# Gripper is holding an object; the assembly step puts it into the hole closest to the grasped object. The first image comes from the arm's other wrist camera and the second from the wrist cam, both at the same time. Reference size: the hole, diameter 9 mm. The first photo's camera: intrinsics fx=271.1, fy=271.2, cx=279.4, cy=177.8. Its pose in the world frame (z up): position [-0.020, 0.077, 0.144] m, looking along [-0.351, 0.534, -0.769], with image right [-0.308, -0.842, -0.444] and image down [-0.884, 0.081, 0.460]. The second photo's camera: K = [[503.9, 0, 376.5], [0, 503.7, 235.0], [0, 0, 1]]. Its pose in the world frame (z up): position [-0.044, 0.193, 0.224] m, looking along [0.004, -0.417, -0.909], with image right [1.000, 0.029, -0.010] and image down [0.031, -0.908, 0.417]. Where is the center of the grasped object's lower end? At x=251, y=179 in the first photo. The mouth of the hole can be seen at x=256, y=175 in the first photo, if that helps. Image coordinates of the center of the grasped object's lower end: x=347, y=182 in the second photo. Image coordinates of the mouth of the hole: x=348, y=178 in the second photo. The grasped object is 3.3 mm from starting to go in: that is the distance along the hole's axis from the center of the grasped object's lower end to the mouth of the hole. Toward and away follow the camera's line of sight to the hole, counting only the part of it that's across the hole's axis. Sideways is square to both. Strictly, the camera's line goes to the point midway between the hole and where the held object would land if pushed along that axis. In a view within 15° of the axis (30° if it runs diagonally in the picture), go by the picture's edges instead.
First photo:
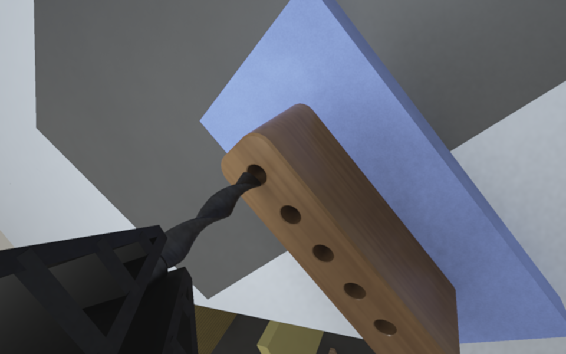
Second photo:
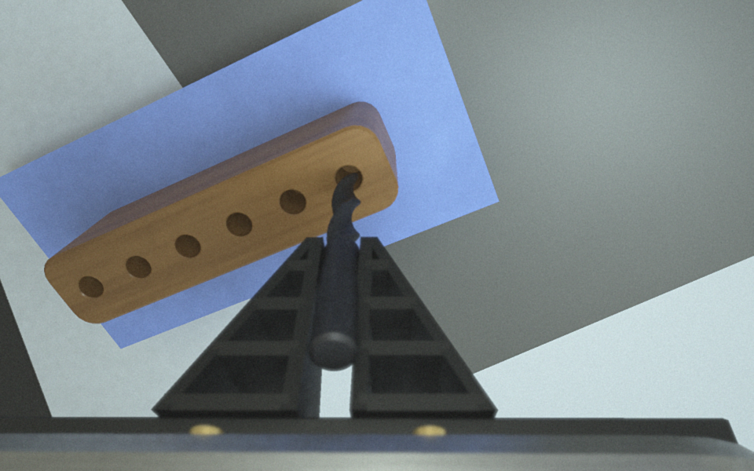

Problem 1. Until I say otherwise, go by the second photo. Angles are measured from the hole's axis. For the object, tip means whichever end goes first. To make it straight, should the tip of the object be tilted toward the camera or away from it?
The tip should be tilted 2° away from the camera.
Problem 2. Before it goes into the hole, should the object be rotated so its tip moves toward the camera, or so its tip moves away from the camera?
It should be rotated so its tip moves away from the camera.
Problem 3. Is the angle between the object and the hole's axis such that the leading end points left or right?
Left
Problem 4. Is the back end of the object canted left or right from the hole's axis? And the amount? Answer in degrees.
Right, 2 degrees
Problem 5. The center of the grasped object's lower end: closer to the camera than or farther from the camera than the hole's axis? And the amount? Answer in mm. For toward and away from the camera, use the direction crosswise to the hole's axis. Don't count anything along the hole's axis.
0.0 mm
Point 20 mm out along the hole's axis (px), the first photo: x=225, y=202
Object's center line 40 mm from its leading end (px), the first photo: x=175, y=244
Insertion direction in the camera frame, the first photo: [0.44, -0.46, 0.77]
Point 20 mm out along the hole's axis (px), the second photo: x=344, y=200
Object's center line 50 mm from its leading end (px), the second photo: x=341, y=259
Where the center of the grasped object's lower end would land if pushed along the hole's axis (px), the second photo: x=348, y=178
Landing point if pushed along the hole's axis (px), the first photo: x=256, y=175
